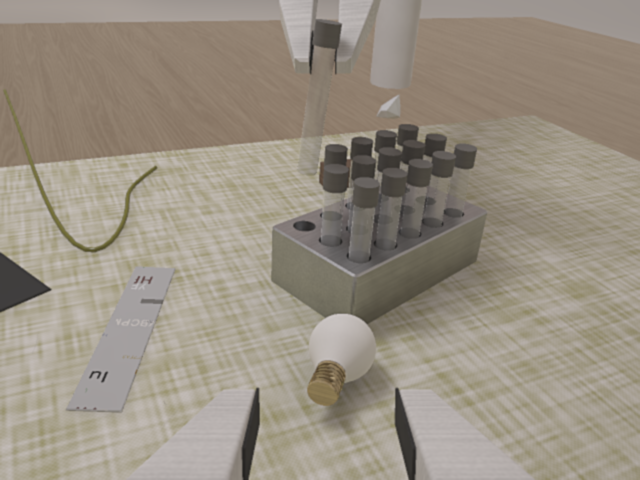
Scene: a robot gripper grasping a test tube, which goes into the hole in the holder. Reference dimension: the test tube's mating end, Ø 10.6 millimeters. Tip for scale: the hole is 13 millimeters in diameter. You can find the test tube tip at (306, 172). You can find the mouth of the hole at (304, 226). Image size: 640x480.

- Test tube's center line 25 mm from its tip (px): (313, 126)
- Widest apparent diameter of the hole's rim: 23 px
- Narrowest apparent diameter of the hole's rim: 11 px
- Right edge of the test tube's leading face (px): (315, 173)
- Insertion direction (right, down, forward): [-0.06, 0.87, 0.49]
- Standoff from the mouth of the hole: 35.2 mm
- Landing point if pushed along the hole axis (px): (303, 230)
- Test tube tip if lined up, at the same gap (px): (307, 167)
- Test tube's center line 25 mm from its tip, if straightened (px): (309, 126)
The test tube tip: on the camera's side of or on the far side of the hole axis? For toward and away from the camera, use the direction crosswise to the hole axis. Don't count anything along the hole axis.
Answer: Camera's side
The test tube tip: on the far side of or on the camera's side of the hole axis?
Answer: Camera's side
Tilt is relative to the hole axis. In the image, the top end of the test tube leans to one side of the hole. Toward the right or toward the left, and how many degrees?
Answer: Toward the right, 5°
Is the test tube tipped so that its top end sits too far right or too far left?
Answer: right
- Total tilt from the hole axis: 5°
